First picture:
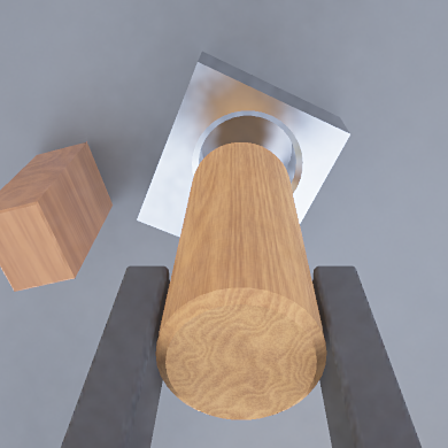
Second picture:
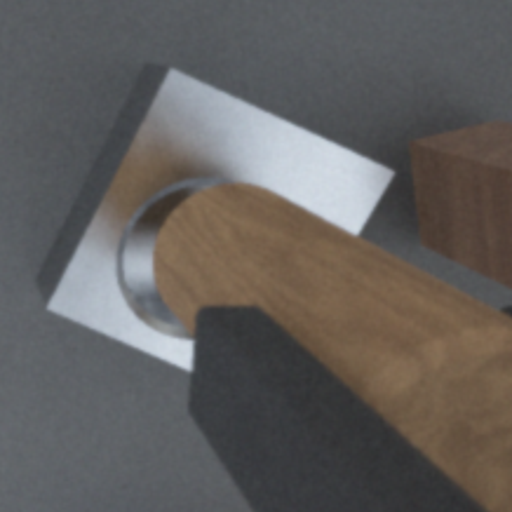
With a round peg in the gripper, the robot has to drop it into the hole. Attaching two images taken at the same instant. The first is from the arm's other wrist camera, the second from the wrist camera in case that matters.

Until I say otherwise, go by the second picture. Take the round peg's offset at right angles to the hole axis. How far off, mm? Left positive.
-2.0 mm
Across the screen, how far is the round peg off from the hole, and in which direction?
2.0 mm to the right
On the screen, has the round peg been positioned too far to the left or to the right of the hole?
It has been positioned too far to the right.
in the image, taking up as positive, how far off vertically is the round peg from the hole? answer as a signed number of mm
+3.8 mm
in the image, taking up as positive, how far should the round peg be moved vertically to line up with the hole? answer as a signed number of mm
-3.8 mm
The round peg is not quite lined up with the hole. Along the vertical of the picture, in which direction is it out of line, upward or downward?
Upward
